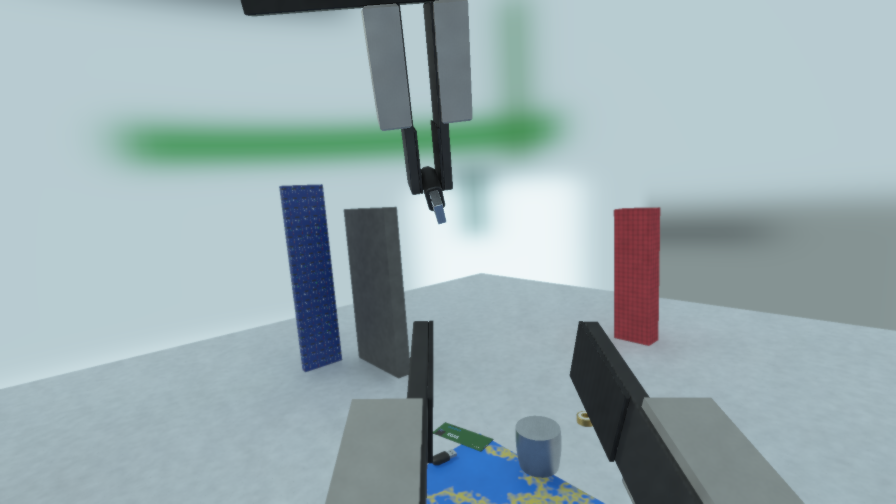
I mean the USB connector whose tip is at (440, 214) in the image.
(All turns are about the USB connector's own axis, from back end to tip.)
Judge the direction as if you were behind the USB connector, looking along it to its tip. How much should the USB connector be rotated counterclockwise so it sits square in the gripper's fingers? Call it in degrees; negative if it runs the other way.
9
